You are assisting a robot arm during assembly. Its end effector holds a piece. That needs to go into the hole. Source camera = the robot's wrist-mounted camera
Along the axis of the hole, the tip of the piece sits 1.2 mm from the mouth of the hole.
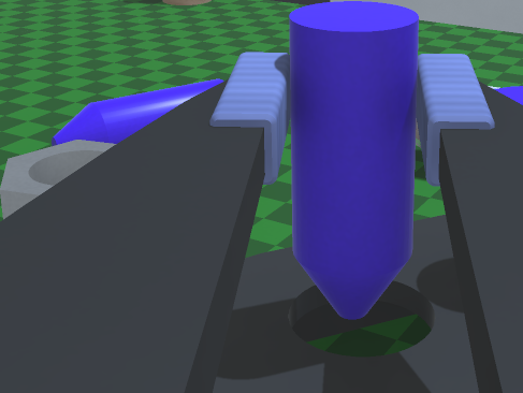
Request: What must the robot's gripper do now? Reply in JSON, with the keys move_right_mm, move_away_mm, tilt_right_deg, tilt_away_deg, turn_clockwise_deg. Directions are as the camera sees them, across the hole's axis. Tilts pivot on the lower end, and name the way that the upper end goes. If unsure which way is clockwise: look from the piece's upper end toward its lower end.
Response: {"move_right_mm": 1.3, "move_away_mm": 1.4, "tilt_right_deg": 0, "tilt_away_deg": 0, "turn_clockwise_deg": 0}

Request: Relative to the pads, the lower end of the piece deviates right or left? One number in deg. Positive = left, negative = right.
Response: 0

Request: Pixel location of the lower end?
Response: (352, 311)

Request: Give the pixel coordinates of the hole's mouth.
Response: (361, 313)

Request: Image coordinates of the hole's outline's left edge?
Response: (288, 312)

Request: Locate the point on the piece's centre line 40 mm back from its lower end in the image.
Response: (353, 22)

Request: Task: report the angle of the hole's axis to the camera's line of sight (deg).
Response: 58°

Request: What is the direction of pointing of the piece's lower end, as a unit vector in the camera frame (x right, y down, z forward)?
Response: [0.00, 0.96, 0.29]

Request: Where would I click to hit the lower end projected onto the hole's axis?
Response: (361, 305)

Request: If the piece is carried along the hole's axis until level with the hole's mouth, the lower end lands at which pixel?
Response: (352, 319)
